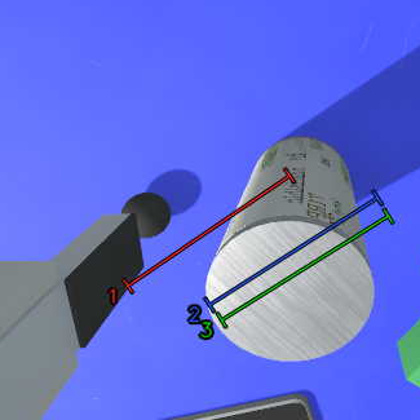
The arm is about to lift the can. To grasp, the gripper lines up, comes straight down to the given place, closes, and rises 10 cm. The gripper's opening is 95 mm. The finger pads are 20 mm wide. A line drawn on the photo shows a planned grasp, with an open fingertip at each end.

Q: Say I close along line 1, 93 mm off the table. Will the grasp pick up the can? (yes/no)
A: no
